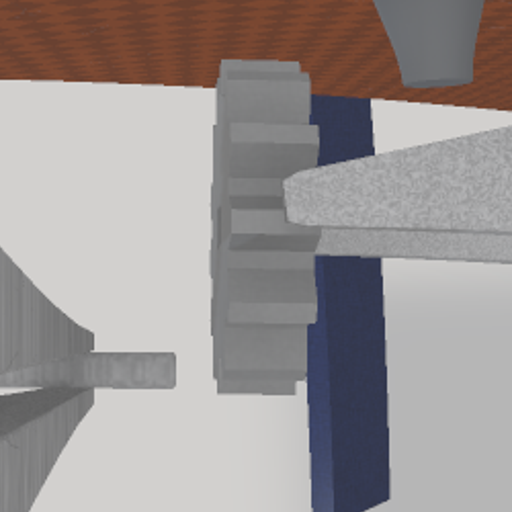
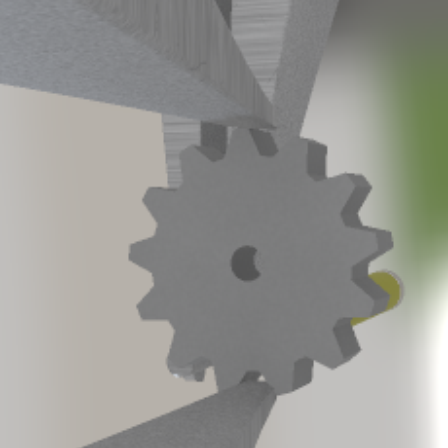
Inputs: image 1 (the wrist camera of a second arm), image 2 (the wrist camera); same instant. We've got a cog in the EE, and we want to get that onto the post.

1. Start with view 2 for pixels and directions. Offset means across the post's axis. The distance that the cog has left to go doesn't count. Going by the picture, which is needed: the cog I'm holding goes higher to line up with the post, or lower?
lower

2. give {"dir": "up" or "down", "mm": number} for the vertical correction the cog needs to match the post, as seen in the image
{"dir": "down", "mm": 13.2}

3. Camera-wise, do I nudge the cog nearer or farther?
farther

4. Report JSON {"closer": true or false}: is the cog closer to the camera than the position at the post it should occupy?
{"closer": true}
